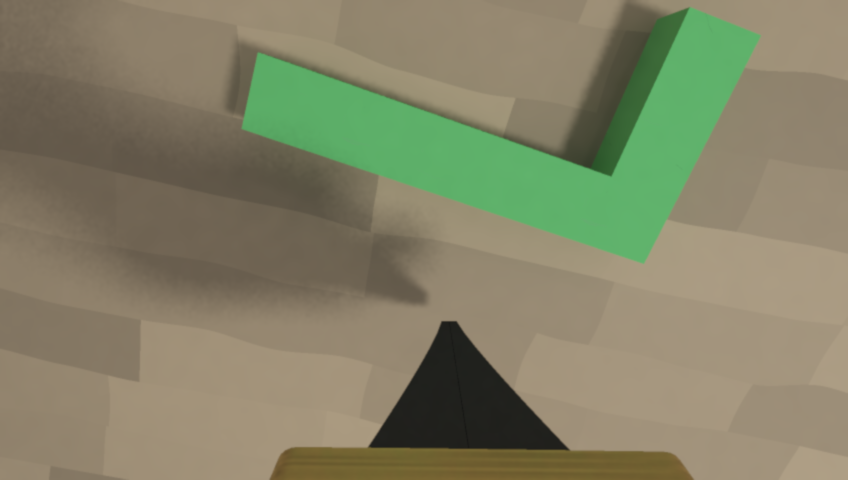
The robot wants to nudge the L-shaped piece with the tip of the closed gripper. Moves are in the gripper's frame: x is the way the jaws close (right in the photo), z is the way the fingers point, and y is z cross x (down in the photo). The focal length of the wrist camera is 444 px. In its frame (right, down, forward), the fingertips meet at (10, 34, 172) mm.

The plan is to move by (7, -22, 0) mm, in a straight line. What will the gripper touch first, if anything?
Nothing
